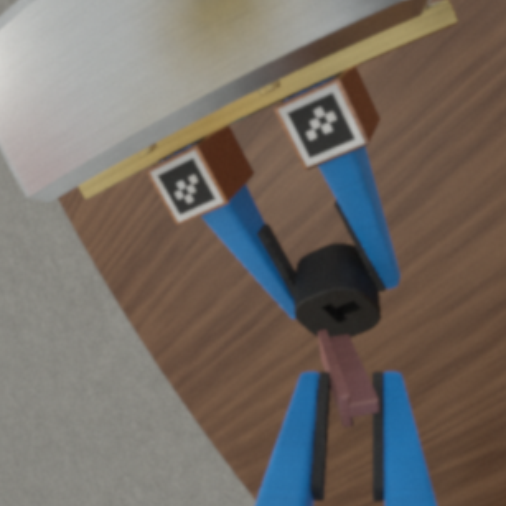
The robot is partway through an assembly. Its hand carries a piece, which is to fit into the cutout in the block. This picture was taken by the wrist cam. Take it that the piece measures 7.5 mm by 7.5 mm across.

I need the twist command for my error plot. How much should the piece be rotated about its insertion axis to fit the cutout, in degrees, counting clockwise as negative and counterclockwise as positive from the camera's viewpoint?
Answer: 29°
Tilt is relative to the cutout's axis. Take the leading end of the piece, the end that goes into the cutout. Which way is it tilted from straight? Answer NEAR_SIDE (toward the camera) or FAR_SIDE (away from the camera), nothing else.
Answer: FAR_SIDE
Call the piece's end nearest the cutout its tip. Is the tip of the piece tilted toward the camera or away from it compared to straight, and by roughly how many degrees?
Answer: Away from the camera, 31°
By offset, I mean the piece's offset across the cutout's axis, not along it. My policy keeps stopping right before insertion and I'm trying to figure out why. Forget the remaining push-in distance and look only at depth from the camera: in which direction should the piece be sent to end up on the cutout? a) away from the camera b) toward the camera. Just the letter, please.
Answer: a
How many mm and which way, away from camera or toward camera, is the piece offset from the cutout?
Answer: 1.8 mm toward the camera.
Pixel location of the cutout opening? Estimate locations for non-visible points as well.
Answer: (343, 310)
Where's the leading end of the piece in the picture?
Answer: (334, 341)
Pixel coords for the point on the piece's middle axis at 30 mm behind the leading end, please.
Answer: (357, 401)
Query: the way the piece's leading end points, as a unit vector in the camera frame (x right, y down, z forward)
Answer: [-0.22, -0.22, 0.95]
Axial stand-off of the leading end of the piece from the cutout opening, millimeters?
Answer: 11.3 mm
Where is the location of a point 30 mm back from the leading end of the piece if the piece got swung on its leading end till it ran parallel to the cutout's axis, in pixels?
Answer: (336, 453)
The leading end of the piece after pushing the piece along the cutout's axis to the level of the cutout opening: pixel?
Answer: (333, 305)
